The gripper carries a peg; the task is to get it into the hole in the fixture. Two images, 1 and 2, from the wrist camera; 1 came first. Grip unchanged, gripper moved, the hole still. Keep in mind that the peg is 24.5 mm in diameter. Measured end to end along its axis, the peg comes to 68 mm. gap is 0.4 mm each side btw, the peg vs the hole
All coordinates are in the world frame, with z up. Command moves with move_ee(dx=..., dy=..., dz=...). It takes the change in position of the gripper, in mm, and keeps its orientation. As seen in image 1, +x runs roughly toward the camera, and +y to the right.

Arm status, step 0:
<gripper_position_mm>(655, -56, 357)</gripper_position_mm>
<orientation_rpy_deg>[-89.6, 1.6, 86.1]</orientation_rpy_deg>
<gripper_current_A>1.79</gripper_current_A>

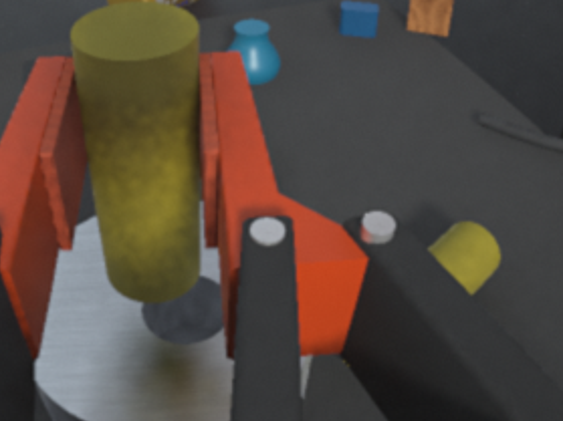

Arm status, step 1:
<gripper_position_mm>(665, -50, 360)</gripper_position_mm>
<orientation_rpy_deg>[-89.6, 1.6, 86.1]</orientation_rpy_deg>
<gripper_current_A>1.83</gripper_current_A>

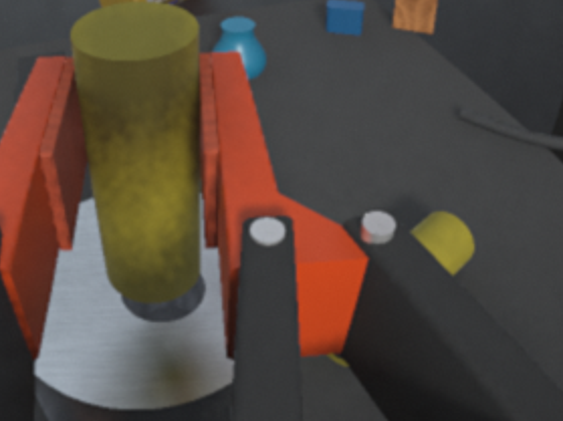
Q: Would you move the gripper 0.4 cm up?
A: move_ee(dx=0, dy=0, dz=4)
